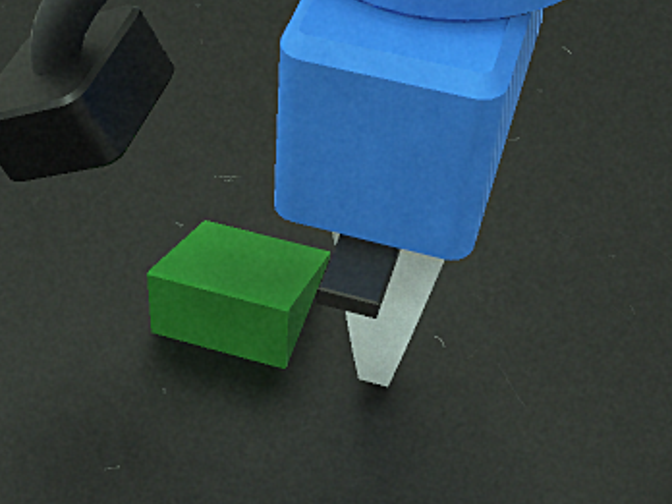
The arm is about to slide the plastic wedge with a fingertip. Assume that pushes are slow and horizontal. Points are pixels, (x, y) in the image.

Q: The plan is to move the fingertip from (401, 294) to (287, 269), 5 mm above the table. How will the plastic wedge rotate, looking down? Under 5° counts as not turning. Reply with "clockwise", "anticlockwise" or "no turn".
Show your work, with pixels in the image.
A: In the image, it goes mostly left.
The center of mass is at (236, 289). Projected to the push's height, it's at (236, 298).
The push's line passes above the center of mass.
Pushing left, above the center of mass, turns it counterclockwise.
Answer: anticlockwise
